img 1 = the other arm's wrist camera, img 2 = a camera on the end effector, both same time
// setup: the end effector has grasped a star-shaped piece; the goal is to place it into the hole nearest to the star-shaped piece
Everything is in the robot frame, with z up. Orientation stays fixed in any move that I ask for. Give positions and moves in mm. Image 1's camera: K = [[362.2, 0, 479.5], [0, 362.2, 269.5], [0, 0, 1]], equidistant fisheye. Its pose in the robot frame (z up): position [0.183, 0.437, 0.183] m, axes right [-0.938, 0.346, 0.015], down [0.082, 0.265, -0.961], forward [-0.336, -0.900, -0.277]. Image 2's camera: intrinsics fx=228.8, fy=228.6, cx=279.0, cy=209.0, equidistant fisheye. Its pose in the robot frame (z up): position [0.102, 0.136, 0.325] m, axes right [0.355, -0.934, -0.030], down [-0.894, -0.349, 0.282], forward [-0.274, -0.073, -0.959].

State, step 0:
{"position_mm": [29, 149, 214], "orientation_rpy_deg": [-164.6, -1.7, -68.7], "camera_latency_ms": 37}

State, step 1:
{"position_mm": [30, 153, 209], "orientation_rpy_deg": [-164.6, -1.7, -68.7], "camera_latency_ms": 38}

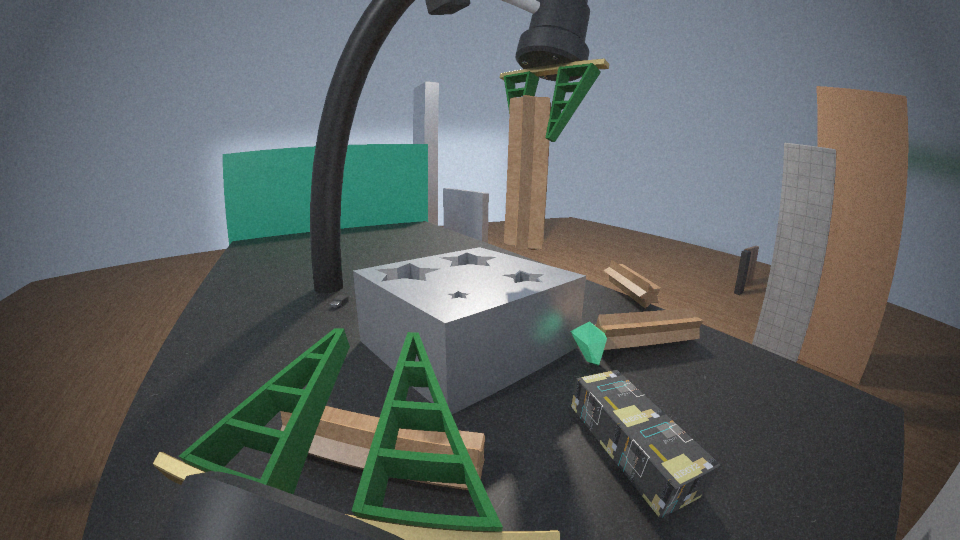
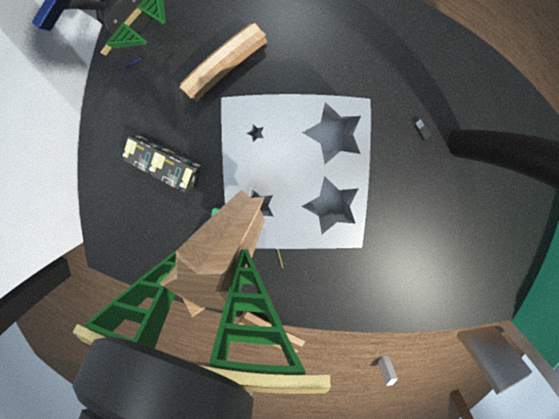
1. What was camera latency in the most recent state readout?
38 ms
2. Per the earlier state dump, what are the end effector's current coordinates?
[30, 153, 209]
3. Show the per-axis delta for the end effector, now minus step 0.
[1, 4, -5]
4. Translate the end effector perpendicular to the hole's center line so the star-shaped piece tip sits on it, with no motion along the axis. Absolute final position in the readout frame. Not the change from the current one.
[25, 146, 209]
